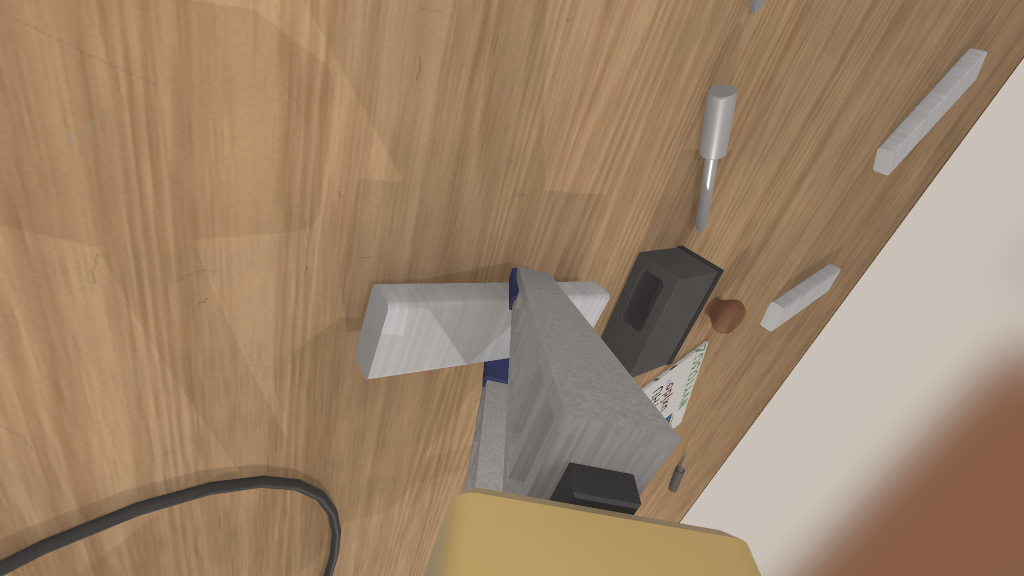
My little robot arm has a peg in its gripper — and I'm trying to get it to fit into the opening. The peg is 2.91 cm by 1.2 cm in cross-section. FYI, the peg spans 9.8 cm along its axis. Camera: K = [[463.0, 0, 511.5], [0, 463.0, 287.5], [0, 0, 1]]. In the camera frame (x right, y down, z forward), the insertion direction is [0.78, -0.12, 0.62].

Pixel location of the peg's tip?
[587, 314]
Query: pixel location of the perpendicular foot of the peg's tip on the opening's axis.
[587, 314]
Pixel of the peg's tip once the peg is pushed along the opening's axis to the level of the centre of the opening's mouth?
[641, 302]
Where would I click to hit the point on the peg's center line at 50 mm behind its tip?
[497, 322]
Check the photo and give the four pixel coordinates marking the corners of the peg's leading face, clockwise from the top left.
[592, 279], [611, 295], [581, 349], [565, 332]
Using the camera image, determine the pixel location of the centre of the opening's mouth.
[641, 301]
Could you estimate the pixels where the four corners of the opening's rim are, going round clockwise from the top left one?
[643, 268], [664, 282], [639, 333], [620, 318]
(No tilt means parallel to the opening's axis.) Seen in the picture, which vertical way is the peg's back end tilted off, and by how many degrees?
Up, 5.7°
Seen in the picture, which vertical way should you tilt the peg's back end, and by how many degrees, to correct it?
Down, 5.7°
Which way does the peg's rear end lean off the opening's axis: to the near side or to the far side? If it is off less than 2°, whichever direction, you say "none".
Near side
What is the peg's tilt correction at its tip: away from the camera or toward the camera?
The tip needs 3.0° toward the camera.
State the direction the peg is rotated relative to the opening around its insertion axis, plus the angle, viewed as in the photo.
clockwise, 2.0°
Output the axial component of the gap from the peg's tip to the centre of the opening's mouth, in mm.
39.2 mm
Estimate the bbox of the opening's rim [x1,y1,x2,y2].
[620, 268, 664, 333]
